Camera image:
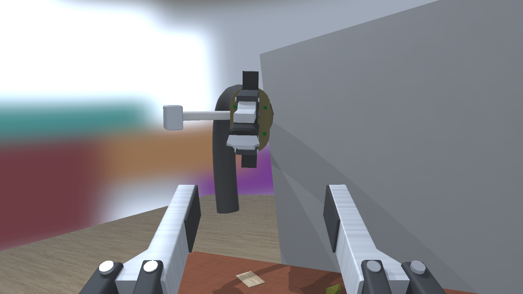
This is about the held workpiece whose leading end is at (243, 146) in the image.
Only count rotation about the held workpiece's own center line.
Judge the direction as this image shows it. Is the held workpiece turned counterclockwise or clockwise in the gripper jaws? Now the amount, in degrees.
0 degrees
